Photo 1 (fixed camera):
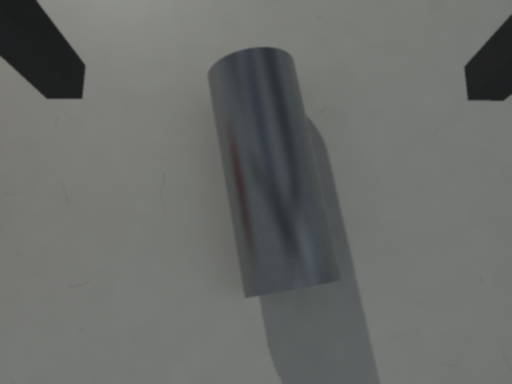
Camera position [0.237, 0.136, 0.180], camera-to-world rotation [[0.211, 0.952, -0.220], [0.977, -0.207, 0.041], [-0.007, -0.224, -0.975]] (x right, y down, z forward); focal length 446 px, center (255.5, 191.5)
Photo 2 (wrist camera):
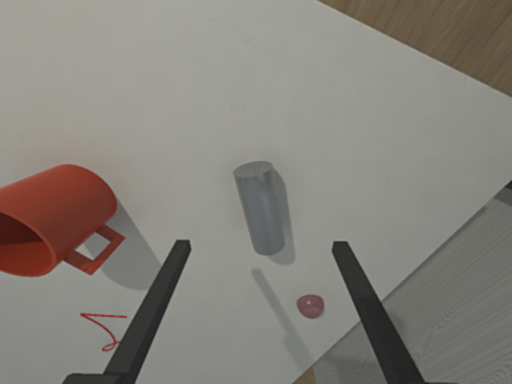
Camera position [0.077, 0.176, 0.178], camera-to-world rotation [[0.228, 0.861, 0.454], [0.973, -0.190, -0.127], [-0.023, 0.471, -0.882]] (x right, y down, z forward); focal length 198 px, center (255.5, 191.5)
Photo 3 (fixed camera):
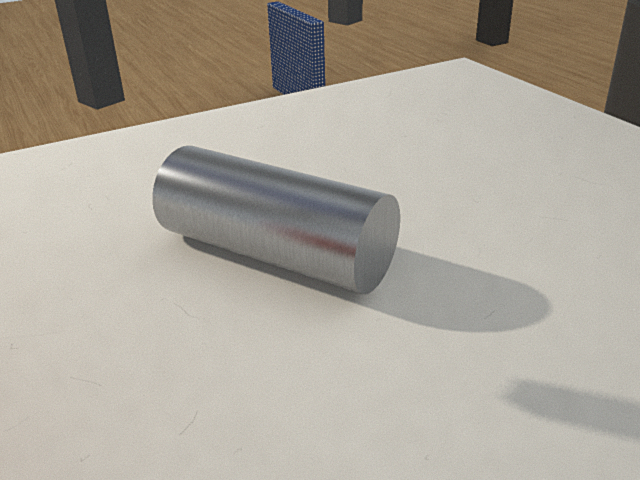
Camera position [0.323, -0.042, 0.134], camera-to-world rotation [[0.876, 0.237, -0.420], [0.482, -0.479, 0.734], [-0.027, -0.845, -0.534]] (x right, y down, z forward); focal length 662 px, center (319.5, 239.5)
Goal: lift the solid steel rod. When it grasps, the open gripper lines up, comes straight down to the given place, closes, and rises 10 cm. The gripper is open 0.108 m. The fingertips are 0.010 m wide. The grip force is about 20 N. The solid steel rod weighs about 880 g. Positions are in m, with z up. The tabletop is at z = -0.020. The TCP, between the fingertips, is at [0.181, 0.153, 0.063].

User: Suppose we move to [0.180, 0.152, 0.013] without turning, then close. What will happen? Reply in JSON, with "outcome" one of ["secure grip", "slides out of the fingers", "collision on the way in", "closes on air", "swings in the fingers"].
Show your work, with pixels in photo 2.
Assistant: Open fingertips: [204, 208] and [314, 208]
Their height above the table: 0.033 m
Way in: clear.
The fingers overlap it by 0.006 m from their tips.
They meet a corner or a slope.
That's too steep for friction to hold.
Answer: {"outcome": "slides out of the fingers"}
